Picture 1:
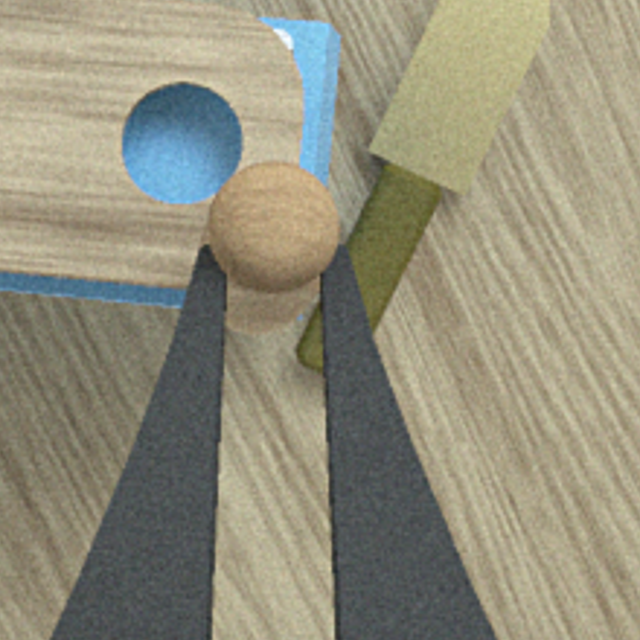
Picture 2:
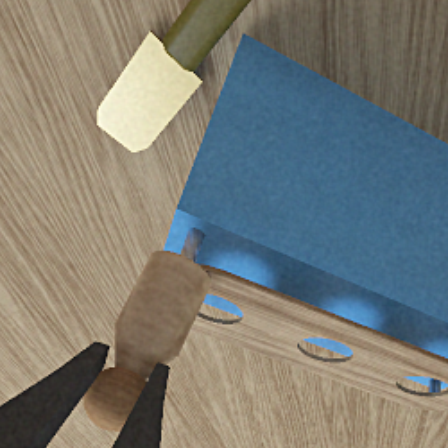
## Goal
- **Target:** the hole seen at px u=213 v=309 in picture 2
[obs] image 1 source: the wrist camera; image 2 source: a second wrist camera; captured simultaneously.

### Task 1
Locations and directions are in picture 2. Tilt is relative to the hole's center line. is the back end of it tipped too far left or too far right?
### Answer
left
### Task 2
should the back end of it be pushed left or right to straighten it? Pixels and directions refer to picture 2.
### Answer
right
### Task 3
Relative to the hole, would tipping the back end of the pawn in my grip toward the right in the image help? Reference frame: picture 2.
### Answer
Yes
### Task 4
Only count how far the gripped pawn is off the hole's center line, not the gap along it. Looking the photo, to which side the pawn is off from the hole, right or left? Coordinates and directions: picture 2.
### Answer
Left
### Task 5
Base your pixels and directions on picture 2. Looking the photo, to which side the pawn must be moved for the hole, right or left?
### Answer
Right
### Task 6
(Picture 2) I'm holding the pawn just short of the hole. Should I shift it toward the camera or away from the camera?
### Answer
I should shift it away from the camera.
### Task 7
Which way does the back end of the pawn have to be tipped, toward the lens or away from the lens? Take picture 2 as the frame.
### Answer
Toward the lens
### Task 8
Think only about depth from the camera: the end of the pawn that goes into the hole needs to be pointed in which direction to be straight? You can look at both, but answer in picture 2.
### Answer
Away from the camera
